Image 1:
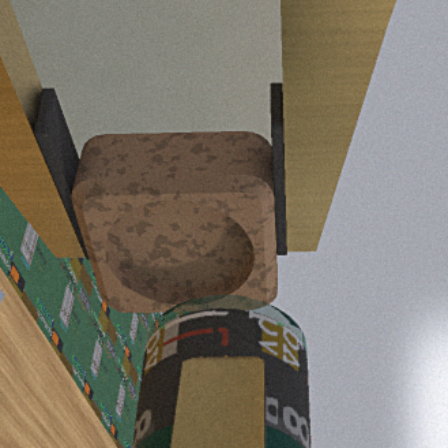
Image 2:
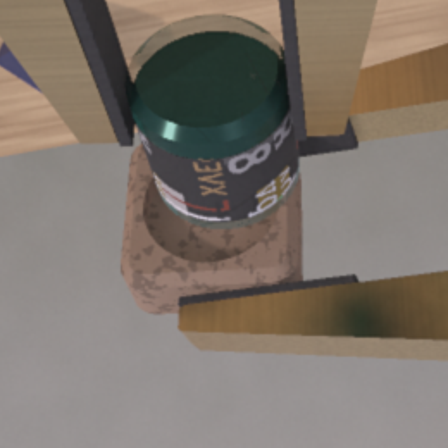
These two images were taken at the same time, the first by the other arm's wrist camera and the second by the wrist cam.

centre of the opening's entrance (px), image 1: [180, 256]
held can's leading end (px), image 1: [227, 341]
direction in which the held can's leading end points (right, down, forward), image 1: [-0.02, -0.76, 0.65]
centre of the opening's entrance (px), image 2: [211, 201]
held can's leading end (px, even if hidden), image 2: [229, 172]
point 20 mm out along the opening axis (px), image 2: [196, 152]
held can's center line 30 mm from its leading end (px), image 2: [208, 77]
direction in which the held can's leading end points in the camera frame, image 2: [-0.01, 0.51, 0.86]
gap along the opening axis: 0.0295 m
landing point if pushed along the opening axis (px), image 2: [247, 243]
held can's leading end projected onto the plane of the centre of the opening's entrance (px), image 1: [231, 225]
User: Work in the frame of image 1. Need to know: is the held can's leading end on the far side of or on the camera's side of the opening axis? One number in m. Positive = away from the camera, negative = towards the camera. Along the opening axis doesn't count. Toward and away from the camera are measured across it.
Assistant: -0.0100
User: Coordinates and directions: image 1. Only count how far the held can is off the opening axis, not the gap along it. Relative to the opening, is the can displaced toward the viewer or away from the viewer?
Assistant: Toward the viewer
